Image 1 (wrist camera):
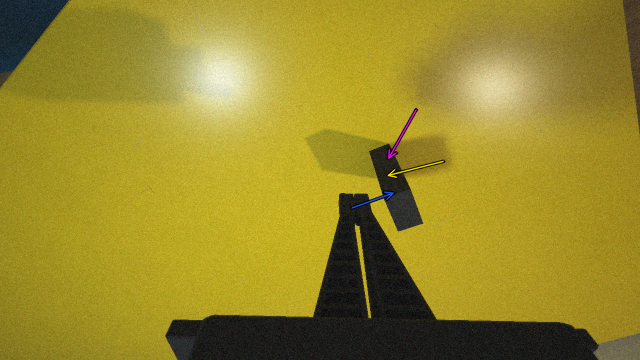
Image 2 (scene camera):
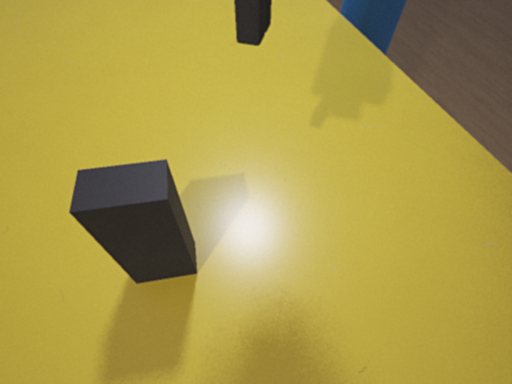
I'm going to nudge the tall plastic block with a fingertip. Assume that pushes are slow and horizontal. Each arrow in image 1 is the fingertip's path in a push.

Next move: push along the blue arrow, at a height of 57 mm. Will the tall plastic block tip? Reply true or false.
true
